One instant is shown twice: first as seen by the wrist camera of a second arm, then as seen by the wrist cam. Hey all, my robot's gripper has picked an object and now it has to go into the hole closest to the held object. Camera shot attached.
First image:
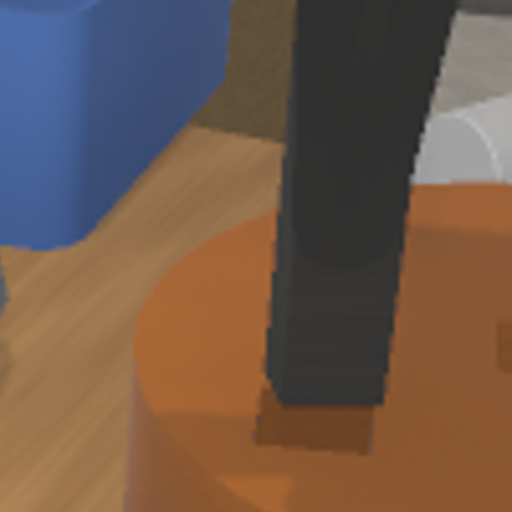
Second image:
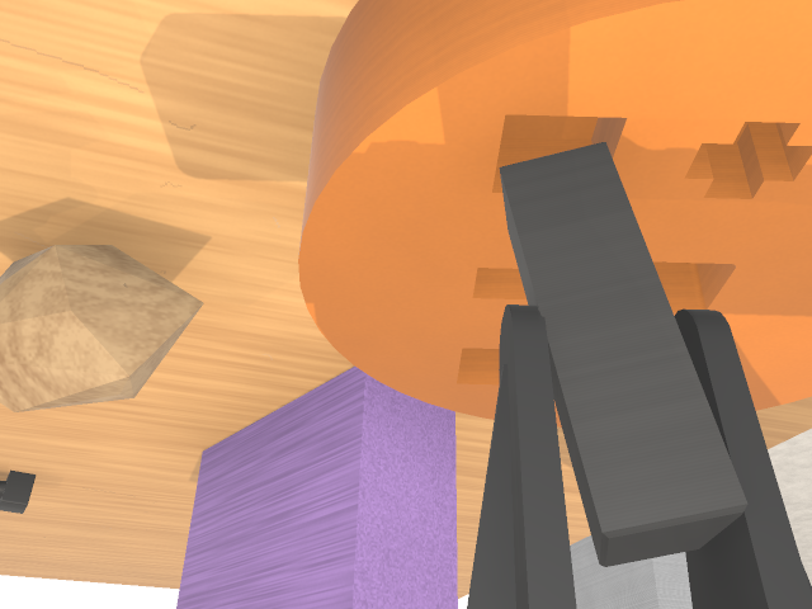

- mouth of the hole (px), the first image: (315, 420)
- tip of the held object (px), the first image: (322, 390)
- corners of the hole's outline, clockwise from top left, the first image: (261, 386), (375, 397), (371, 455), (252, 443)
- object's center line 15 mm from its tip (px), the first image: (333, 284)
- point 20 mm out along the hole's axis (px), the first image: (333, 289)
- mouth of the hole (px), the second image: (555, 157)
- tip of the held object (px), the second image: (552, 186)
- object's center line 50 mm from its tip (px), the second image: (664, 525)
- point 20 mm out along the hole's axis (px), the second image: (566, 269)
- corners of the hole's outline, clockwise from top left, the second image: (505, 114), (627, 117), (599, 195), (491, 192)
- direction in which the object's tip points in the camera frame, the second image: [-0.14, -0.83, 0.53]
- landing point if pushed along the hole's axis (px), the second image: (550, 159)
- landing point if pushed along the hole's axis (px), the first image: (317, 422)
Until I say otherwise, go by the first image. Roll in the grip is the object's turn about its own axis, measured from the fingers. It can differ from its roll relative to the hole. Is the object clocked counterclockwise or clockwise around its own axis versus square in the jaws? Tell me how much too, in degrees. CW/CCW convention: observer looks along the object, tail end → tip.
counterclockwise, 12.1°
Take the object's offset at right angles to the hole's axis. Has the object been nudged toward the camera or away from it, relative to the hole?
Toward it
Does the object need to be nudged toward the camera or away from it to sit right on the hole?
Away from it
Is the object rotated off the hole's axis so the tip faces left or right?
right
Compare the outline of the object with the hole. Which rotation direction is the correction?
Clockwise
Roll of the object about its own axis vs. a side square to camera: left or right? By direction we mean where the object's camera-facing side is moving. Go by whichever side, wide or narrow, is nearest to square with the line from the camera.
right
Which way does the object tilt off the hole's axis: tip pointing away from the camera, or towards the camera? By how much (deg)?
towards, 9.5°
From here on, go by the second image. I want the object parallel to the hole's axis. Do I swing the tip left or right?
right
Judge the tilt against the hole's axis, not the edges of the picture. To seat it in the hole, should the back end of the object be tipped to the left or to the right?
left
